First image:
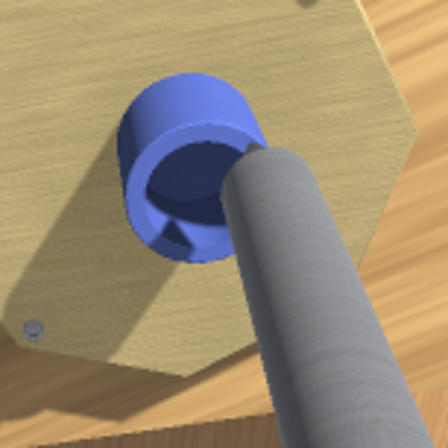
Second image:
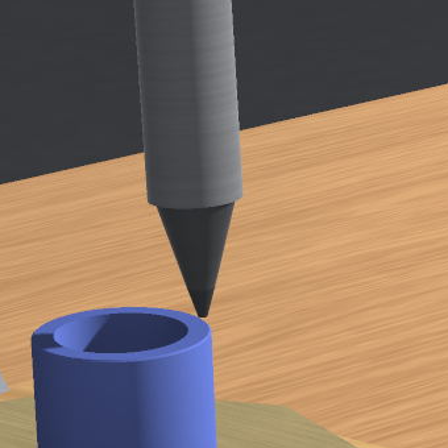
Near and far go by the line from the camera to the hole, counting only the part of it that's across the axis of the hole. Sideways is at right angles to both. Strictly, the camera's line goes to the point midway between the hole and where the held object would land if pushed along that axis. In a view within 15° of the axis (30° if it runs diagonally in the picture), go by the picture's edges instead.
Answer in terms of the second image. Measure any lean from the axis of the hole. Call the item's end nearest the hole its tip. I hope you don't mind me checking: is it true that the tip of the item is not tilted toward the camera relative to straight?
No
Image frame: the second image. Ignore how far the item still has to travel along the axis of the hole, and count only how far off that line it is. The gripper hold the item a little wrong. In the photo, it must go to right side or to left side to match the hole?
Left side
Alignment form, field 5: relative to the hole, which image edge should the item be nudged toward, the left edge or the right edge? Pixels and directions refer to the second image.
Left edge
